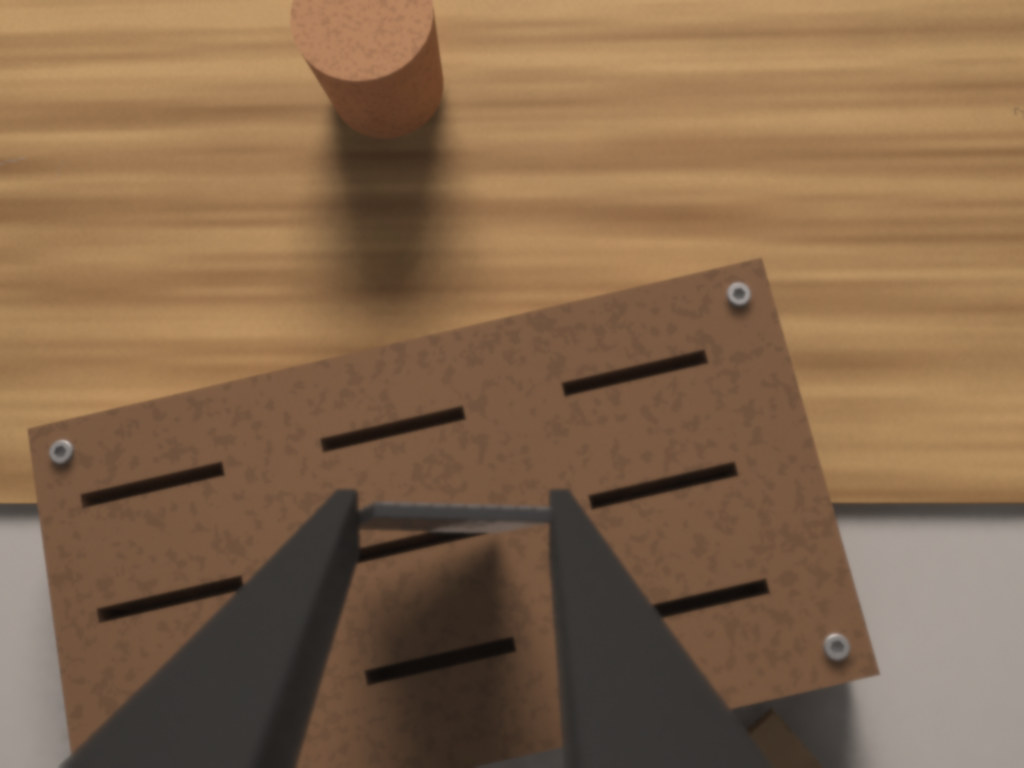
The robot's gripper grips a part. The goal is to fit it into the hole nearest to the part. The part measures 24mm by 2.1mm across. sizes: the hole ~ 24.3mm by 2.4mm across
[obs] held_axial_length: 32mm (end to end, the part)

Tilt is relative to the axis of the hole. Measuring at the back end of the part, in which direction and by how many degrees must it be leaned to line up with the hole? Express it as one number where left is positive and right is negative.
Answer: +18°
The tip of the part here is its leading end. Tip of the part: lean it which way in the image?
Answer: Right
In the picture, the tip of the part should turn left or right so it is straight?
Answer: right
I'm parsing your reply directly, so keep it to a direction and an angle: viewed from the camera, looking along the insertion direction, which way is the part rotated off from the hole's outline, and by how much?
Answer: clockwise 13°
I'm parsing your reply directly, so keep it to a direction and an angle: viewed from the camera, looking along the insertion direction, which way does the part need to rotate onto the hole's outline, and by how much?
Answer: counterclockwise 13°
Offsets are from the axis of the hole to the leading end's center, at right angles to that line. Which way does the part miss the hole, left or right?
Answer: right
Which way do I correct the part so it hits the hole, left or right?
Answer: left
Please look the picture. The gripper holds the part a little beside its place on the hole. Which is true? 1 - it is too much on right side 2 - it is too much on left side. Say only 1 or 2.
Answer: 1
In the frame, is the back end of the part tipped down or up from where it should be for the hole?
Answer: down
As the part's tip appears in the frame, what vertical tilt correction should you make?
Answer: Tip tilted down
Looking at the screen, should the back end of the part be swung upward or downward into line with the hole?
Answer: upward
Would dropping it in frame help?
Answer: Yes
